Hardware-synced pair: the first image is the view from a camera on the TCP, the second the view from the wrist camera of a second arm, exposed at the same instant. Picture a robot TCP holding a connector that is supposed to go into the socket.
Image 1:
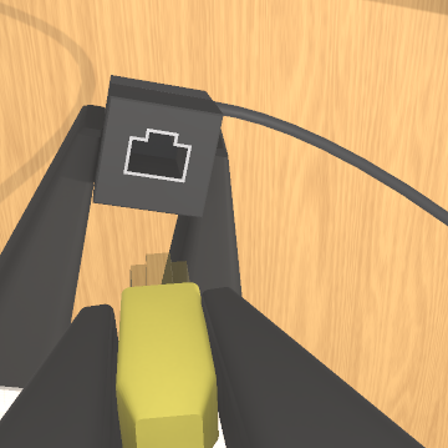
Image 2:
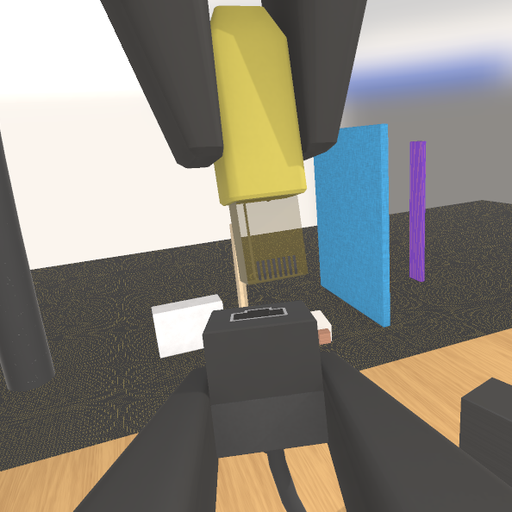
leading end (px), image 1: (159, 277)
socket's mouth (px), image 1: (157, 159)
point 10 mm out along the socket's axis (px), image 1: (160, 174)
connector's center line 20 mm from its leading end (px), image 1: (162, 329)
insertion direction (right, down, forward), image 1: [-0.11, -0.26, 0.96]
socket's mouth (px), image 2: (258, 314)
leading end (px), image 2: (273, 278)
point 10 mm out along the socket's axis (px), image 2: (254, 273)
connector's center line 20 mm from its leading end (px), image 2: (258, 172)
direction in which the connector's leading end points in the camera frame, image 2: [0.14, 0.99, 0.09]
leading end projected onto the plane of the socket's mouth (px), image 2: (279, 335)
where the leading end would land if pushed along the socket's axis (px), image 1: (156, 253)

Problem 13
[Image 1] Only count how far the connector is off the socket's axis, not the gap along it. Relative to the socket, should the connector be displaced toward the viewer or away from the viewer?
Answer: Toward the viewer

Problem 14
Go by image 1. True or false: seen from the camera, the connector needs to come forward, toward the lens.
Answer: True

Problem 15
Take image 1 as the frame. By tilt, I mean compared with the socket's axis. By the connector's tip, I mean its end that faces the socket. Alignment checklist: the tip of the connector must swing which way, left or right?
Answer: left

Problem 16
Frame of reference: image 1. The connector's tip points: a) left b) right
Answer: b

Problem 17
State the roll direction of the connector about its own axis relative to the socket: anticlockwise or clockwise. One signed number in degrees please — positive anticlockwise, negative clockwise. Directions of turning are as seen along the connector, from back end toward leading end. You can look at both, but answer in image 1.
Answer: 14

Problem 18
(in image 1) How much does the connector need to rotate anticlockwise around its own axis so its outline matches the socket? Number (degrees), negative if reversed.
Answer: -14

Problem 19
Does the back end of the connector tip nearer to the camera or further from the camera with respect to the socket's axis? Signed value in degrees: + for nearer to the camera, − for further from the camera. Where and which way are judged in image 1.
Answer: 1
